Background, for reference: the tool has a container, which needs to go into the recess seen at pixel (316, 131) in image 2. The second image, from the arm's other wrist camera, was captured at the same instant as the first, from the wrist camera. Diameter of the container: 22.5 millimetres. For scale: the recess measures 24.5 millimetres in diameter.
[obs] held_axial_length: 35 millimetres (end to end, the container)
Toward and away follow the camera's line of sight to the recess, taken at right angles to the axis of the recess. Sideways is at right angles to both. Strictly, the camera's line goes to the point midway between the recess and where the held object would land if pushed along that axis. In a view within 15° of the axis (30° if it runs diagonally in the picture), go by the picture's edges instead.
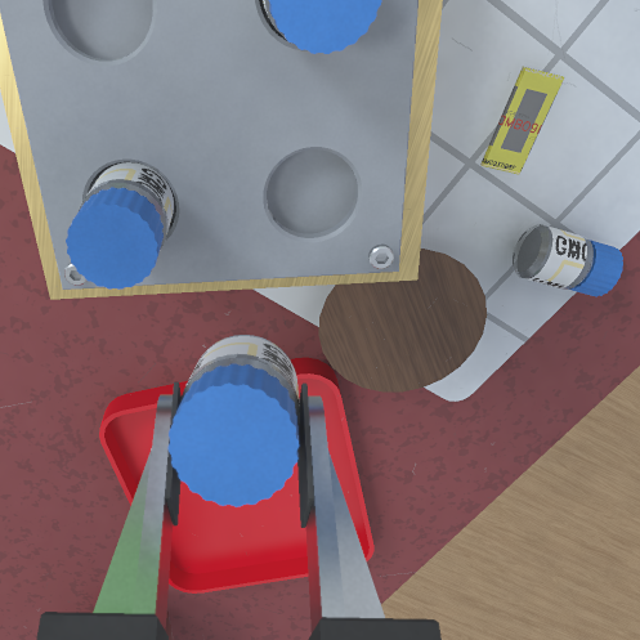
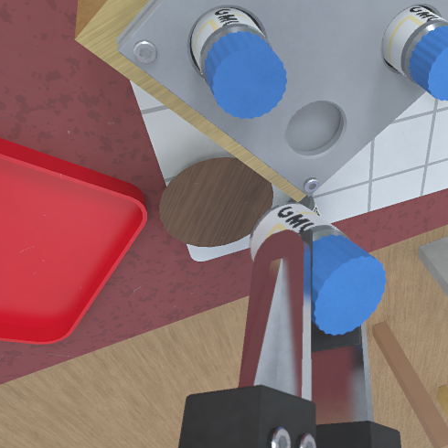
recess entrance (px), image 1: (312, 196)
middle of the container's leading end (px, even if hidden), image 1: (245, 383)
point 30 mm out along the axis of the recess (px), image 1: (325, 239)
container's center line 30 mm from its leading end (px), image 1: (235, 434)
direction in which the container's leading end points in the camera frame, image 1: [0.09, -0.20, 0.98]
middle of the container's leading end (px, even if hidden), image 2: (280, 234)
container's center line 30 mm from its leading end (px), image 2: (339, 285)
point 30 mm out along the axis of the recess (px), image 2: (347, 174)
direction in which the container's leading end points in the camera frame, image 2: [-0.52, -0.36, 0.77]
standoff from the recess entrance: 50 mm
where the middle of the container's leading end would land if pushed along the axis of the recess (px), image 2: (240, 146)
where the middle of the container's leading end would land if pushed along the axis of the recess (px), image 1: (244, 281)
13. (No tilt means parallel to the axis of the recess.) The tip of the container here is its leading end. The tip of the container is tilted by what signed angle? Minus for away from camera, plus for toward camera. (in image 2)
-8°
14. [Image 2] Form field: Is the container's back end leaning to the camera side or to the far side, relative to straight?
The back end leans 8° to the camera side.
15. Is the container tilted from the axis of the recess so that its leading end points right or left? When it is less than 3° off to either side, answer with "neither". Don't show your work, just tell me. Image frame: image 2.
left
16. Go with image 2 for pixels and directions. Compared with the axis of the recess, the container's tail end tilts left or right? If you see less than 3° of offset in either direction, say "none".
right
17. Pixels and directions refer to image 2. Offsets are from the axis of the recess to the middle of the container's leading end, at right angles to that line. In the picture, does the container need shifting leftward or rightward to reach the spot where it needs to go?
It needs shifting rightward.
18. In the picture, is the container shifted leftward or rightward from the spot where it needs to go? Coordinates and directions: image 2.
It's shifted leftward.
